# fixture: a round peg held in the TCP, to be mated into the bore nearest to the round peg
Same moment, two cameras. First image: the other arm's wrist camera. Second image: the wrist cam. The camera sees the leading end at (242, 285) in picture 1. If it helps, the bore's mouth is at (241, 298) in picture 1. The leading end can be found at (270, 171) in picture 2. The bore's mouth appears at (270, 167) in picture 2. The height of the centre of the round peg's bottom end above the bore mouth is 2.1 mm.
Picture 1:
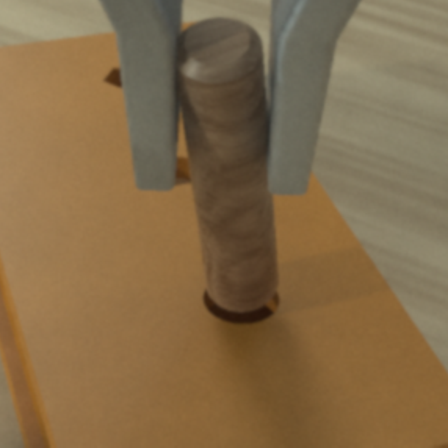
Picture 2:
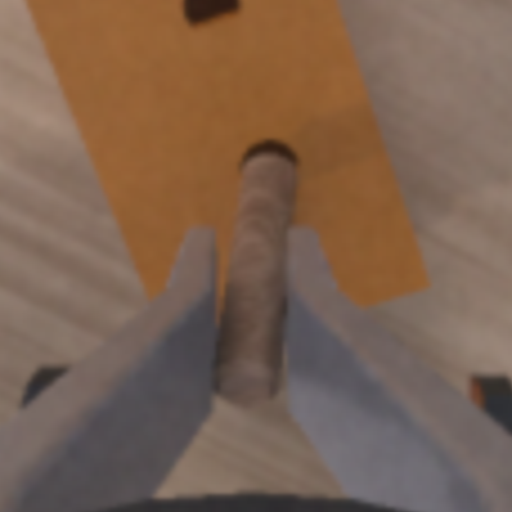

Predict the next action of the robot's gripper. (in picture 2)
Tilt the round peg's tail end 6° right and 18° towards the camera, pivoting on its leading end. Then push it straight in.
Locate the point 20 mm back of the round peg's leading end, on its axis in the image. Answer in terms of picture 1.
(232, 192)
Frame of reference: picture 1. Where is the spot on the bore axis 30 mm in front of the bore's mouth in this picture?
(250, 99)
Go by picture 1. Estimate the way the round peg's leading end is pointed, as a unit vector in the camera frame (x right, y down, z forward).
[0.07, 0.68, 0.73]
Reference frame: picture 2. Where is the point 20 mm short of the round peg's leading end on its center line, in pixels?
(260, 255)
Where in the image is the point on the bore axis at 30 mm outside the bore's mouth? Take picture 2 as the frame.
(273, 241)
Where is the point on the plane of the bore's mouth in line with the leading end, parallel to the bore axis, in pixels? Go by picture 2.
(270, 167)
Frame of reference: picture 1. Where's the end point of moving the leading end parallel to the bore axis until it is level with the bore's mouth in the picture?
(242, 298)
